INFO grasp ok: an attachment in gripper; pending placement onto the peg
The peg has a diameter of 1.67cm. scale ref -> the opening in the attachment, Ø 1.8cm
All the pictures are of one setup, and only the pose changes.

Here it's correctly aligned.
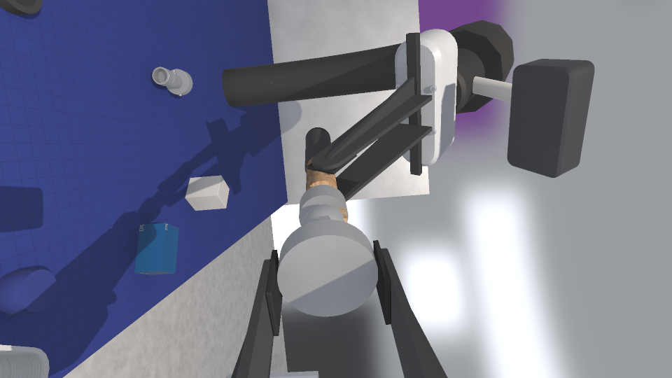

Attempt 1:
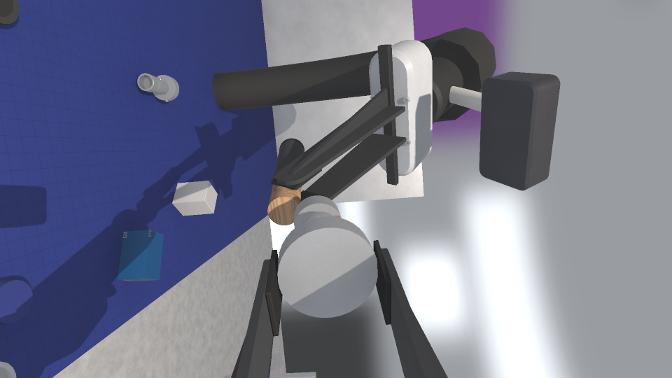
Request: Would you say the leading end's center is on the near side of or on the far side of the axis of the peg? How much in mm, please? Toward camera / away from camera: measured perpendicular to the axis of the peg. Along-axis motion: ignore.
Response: Near side, 3 mm
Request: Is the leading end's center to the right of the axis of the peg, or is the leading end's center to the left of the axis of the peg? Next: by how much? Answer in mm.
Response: Right, 17 mm
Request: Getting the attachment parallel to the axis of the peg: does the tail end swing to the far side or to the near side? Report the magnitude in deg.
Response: Far side, 8 degrees
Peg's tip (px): [283, 211]
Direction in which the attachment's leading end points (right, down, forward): [-0.13, -0.29, 0.95]

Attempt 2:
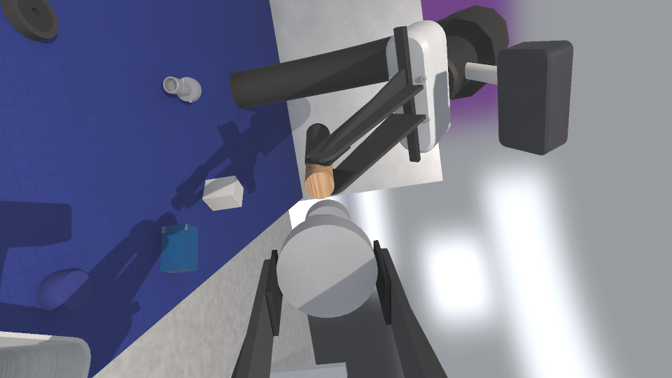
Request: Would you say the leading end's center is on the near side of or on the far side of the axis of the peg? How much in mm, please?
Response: Far side, 6 mm
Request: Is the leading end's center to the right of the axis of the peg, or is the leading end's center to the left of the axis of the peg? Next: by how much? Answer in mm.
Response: Right, 4 mm
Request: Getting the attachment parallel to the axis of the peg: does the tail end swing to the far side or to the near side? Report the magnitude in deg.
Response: Far side, 12 degrees
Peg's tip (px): [319, 186]
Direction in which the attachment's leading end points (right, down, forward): [-0.02, -0.24, 0.97]

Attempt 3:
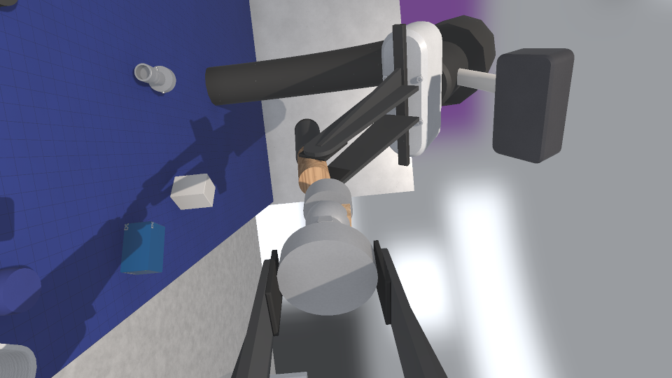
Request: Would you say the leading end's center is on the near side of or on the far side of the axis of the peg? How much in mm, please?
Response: Far side, 3 mm
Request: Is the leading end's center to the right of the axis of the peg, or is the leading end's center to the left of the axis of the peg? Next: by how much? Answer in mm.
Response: Right, 5 mm
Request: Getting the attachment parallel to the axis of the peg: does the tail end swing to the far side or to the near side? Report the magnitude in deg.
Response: Near side, 4 degrees
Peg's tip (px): [314, 182]
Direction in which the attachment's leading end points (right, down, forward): [-0.01, -0.50, 0.87]

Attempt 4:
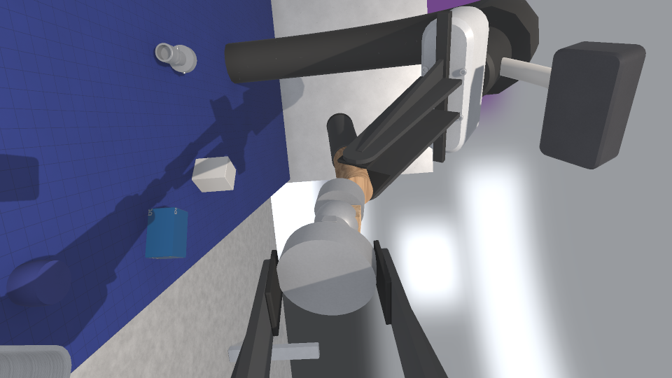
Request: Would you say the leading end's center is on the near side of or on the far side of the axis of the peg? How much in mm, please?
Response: Far side, 1 mm
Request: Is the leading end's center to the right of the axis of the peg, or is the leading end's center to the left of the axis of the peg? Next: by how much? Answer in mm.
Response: Left, 7 mm
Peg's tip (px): [355, 192]
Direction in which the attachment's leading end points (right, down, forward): [0.11, -0.50, 0.86]

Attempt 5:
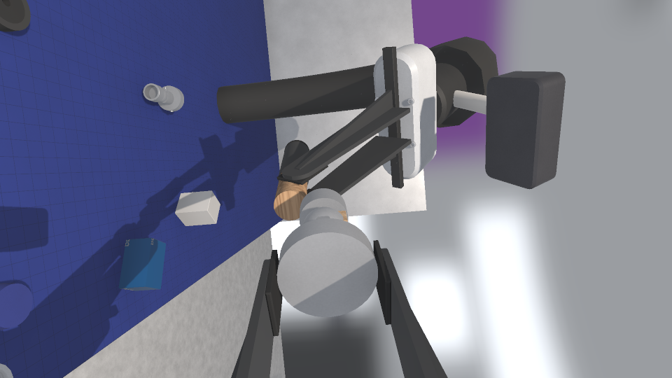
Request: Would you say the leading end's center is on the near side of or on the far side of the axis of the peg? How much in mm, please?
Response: Near side, 2 mm
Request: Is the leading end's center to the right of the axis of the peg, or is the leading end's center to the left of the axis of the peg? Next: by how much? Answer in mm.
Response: Right, 16 mm
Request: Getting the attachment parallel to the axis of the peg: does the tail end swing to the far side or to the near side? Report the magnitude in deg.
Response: 0 degrees
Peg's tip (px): [290, 205]
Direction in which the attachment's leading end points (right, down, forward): [-0.06, -0.38, 0.92]

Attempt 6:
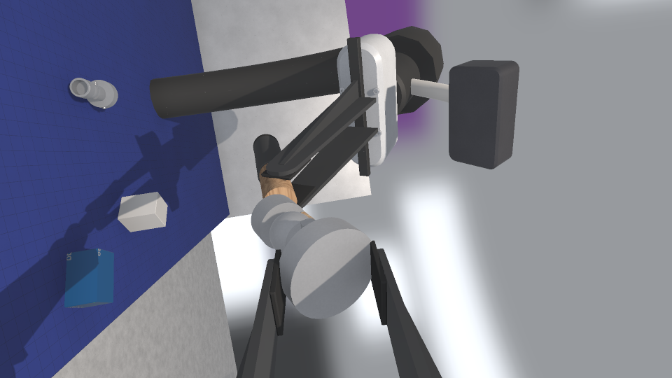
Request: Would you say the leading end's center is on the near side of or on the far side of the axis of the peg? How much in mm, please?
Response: Far side, 1 mm
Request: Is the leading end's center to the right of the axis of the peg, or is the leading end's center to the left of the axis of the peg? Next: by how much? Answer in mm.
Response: Left, 5 mm
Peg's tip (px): [280, 202]
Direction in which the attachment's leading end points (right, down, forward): [-0.53, -0.31, 0.79]

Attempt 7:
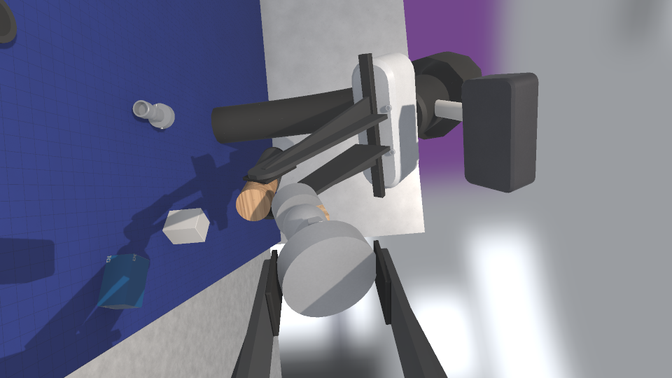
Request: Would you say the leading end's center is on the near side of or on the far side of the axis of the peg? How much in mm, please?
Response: Near side, 9 mm
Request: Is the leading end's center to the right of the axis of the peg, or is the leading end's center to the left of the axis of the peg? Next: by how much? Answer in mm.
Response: Right, 19 mm
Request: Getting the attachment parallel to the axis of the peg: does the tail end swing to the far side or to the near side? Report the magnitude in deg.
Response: Near side, 4 degrees
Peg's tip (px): [253, 205]
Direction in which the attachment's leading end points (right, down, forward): [-0.33, -0.44, 0.83]
